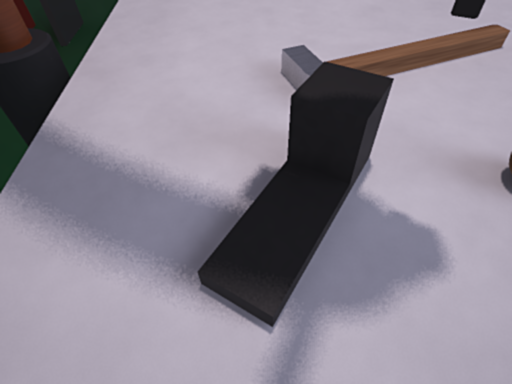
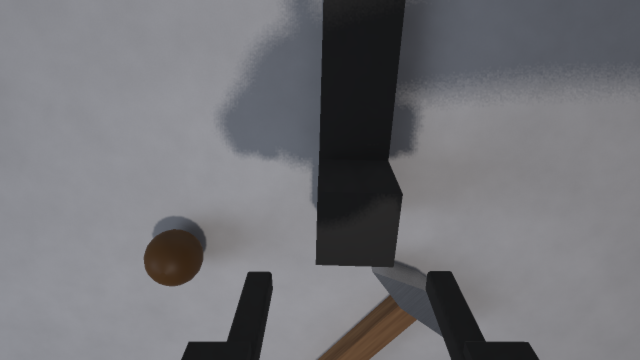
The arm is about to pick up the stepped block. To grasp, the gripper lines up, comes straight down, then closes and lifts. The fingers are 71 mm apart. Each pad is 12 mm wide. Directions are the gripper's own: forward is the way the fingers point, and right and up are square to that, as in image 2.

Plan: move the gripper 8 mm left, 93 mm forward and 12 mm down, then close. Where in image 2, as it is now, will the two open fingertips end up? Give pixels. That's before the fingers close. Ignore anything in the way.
[279, 209] and [380, 208]

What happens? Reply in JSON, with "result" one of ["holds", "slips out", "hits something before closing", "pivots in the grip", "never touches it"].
{"result": "hits something before closing"}
